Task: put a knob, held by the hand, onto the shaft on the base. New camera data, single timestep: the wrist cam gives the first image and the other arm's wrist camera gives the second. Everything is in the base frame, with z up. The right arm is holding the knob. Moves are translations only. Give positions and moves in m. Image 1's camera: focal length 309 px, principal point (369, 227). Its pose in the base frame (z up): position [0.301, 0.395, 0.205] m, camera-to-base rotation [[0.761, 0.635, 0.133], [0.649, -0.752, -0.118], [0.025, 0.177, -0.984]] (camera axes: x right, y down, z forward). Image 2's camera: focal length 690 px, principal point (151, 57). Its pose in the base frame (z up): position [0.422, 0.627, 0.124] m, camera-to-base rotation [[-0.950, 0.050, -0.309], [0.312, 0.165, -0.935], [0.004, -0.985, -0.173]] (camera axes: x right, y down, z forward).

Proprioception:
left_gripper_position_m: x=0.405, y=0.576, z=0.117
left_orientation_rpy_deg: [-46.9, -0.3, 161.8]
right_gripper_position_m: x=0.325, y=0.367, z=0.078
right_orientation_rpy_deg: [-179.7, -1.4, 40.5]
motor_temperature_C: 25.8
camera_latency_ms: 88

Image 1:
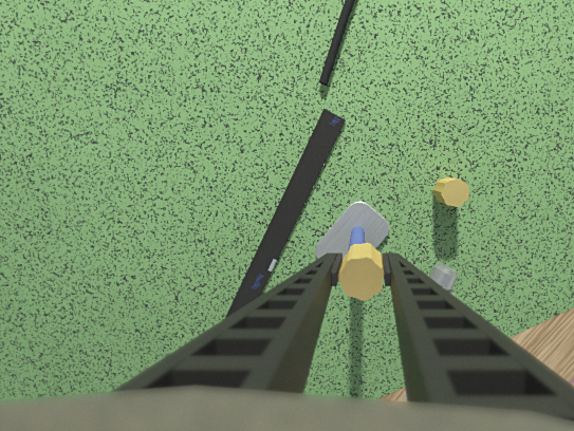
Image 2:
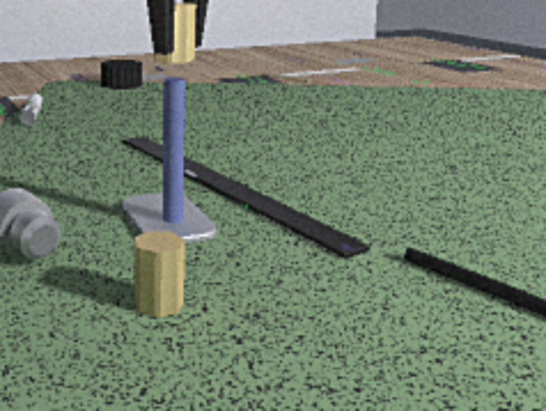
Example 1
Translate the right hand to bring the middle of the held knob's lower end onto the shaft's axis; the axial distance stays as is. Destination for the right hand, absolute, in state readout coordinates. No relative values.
x=0.324, y=0.364, z=0.078
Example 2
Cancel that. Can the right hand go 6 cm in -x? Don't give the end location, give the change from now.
x=-0.060, y=0.000, z=0.000
